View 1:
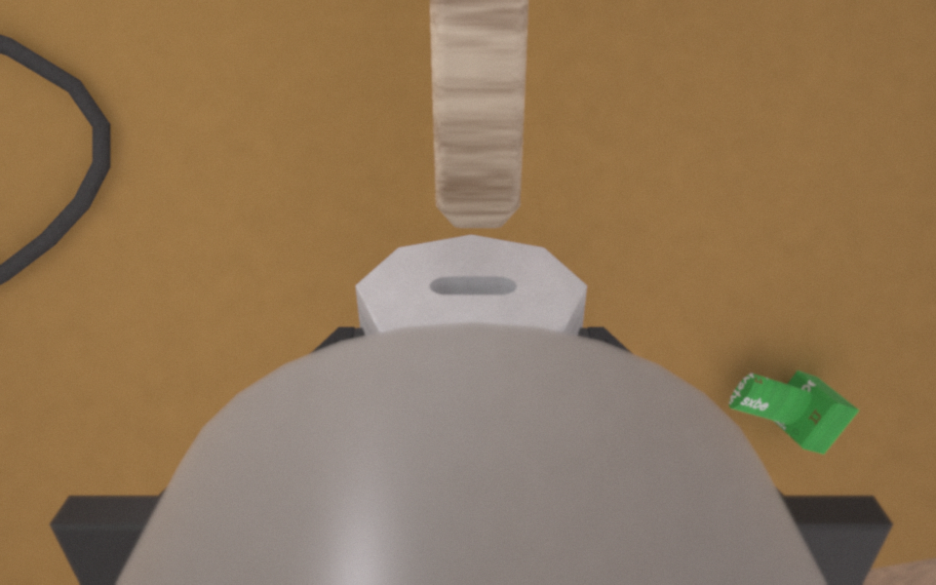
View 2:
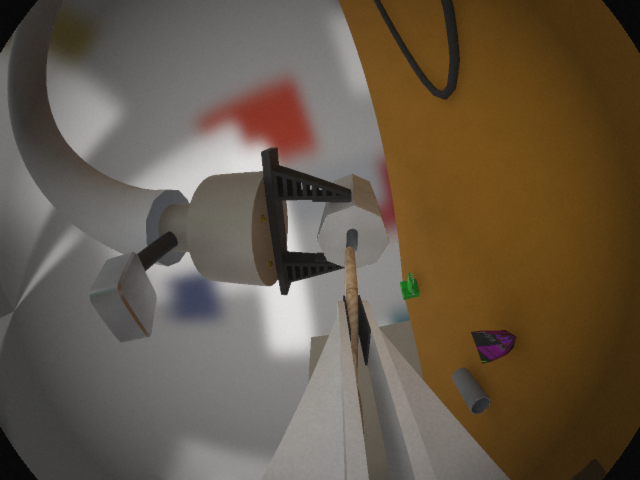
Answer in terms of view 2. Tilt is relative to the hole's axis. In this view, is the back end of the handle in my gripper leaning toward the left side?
No
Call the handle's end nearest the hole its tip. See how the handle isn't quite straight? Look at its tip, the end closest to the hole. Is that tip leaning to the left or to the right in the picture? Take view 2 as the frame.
Left
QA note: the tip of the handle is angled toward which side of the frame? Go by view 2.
Left
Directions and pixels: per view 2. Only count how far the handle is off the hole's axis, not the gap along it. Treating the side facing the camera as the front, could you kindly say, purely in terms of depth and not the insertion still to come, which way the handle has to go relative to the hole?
Toward the front
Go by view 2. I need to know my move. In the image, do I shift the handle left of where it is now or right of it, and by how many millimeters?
Right of it, 1.8 mm
